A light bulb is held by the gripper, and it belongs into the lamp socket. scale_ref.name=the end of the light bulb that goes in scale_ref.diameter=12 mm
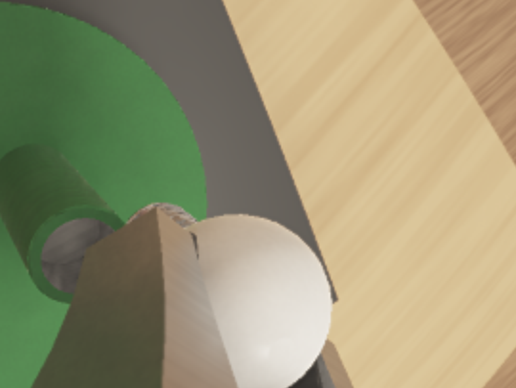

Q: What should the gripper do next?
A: Move the light bulb 9.7 mm left and 4.5 mm down in the image. Then slide it straight in.
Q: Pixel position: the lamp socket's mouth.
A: [81, 256]
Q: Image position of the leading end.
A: [156, 238]
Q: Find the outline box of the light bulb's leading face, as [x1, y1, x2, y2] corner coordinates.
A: [119, 202, 191, 273]
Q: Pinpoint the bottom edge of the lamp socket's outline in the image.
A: [82, 293]
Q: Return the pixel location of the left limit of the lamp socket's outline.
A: [40, 261]
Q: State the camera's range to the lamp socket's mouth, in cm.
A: 12.2 cm
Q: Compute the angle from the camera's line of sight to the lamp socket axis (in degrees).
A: 28 degrees
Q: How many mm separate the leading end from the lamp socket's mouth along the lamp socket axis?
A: 6.6 mm
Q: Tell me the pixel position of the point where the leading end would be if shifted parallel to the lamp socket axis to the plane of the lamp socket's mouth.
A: [141, 223]
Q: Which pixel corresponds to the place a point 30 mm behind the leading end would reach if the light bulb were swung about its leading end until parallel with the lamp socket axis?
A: [247, 328]
